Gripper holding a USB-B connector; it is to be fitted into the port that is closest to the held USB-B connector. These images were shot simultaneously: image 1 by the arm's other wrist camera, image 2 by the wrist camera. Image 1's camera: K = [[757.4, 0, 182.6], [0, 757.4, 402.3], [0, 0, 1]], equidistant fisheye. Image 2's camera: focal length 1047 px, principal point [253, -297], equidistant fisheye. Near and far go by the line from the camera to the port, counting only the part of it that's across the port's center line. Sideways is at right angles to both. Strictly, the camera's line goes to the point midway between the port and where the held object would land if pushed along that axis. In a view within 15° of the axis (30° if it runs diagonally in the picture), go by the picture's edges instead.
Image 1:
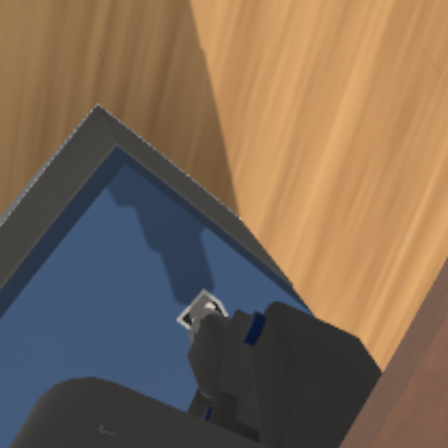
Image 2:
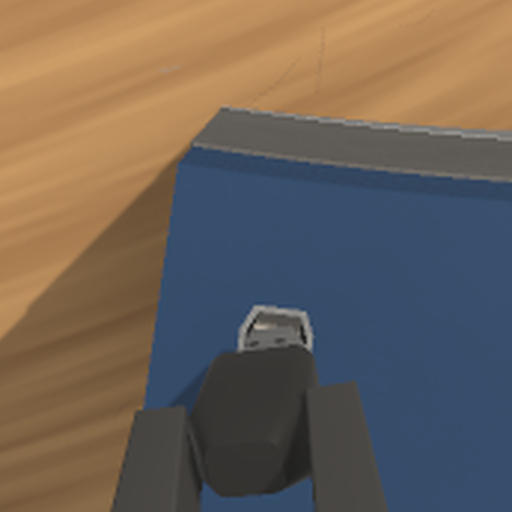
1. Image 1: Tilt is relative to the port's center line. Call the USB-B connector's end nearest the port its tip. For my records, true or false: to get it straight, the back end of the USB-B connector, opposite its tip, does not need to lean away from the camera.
False
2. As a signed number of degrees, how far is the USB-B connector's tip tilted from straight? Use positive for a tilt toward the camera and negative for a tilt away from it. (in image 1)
-5°
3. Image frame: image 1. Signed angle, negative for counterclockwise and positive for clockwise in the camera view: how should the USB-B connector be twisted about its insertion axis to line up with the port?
18°
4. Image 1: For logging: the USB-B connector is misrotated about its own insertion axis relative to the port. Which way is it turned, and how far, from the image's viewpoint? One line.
counterclockwise 18 degrees
